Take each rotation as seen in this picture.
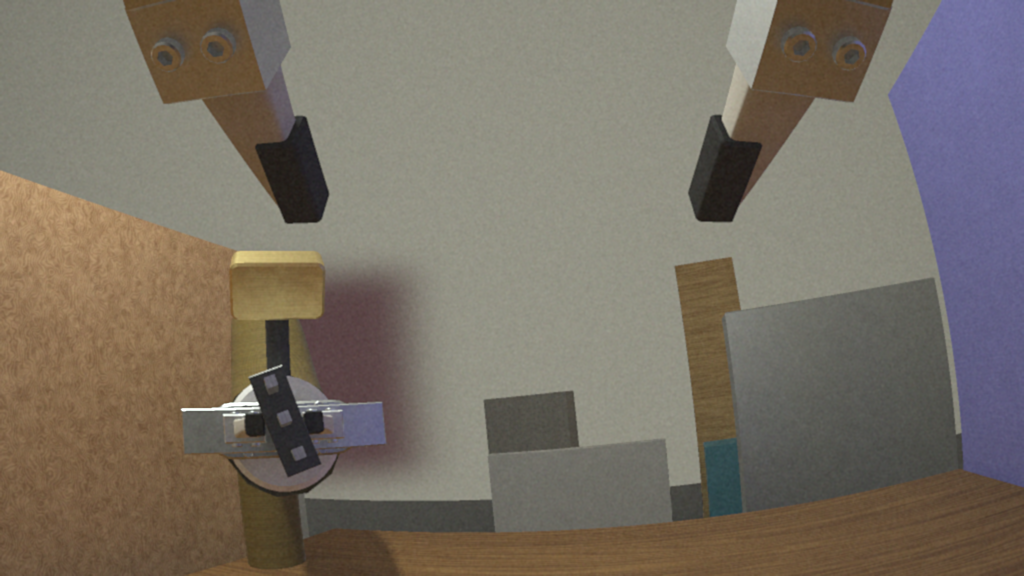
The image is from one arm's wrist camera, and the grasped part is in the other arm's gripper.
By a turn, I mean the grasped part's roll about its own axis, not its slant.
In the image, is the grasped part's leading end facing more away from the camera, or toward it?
toward
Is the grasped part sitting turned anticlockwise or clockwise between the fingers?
anticlockwise
